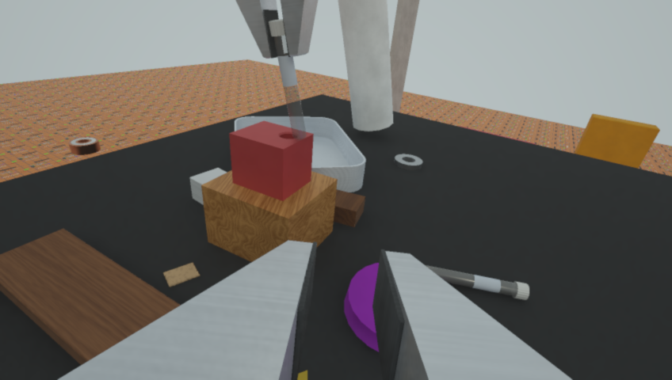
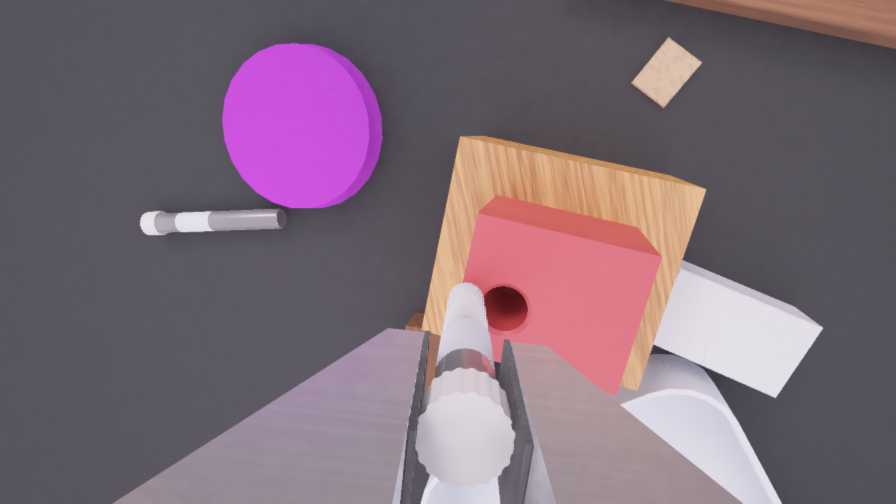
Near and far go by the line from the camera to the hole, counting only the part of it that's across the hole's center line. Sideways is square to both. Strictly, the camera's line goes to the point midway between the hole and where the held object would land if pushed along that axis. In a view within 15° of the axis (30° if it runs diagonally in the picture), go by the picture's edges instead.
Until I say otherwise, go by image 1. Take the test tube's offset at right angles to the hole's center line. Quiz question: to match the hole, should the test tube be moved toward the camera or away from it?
Away from it
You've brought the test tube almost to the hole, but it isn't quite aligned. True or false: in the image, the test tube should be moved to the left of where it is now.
True
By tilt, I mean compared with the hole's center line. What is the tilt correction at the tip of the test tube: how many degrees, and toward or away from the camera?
2.3° toward the camera
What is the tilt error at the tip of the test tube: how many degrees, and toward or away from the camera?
2.3° away from the camera
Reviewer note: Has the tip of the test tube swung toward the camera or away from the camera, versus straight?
The tip has swung 2.3° away from the camera.
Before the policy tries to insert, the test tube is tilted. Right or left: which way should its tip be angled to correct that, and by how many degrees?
Left, 11.7 degrees
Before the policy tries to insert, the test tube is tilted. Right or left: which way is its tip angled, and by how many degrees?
Right, 11.7 degrees
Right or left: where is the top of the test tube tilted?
left
